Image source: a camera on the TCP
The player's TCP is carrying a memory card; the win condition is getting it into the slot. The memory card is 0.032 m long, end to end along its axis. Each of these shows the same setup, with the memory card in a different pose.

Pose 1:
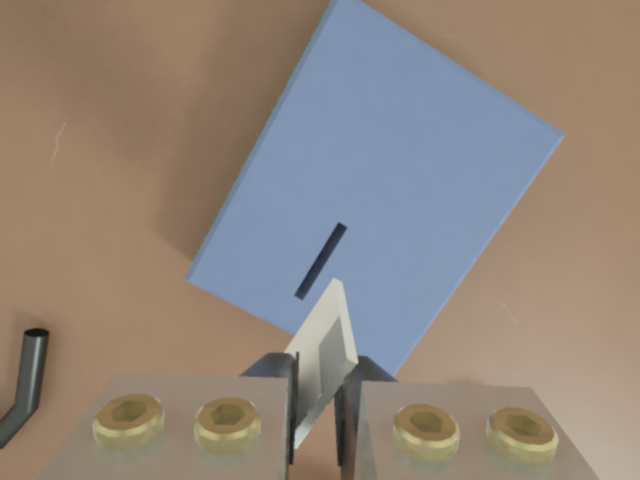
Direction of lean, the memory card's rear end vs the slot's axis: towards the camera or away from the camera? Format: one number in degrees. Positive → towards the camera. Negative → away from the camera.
-1
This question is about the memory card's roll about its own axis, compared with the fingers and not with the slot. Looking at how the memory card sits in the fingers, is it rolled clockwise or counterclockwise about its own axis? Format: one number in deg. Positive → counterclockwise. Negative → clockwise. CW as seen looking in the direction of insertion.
-29
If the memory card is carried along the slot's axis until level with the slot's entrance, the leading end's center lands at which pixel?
[309, 276]
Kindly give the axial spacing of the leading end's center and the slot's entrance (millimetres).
28.0

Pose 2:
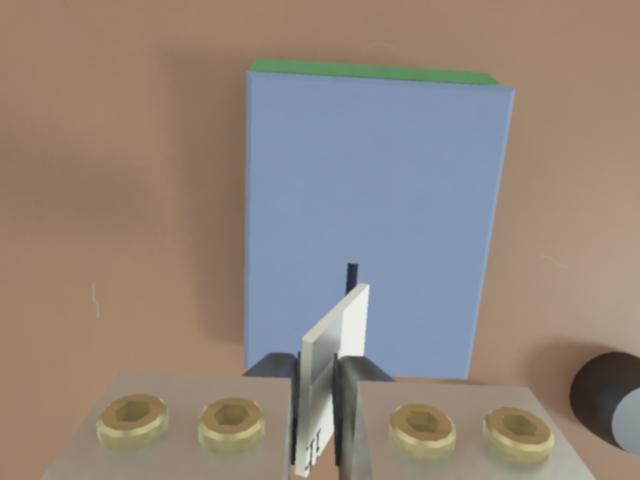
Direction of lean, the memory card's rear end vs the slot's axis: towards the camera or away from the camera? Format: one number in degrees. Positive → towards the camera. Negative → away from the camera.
9
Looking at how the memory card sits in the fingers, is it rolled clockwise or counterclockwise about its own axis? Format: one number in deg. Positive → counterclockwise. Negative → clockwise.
-1
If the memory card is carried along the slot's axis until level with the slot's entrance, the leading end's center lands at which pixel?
[350, 282]
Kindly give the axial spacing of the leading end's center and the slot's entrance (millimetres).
31.5
